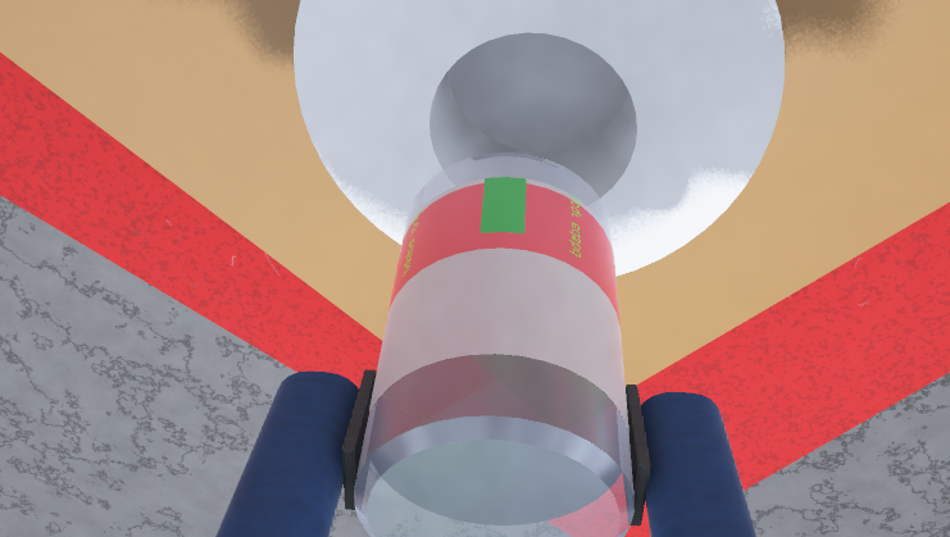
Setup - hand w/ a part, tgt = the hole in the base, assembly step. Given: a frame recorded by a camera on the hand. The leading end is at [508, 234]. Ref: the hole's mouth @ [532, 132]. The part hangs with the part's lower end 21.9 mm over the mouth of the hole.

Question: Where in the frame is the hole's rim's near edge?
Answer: [545, 33]
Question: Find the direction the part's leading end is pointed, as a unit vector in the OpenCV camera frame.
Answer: [0.03, -0.67, 0.74]
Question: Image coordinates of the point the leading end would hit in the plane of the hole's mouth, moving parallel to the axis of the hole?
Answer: [517, 171]
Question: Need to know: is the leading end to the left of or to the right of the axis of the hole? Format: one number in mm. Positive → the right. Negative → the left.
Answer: -2.1
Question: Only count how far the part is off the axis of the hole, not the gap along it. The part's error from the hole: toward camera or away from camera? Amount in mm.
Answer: Away from camera, 9.2 mm.
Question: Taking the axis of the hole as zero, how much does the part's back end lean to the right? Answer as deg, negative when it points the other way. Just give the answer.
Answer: 2.6
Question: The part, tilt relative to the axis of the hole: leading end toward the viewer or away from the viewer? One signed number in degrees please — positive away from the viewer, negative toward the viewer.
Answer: -1.6
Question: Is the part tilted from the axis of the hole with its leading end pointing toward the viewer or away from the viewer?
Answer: Toward
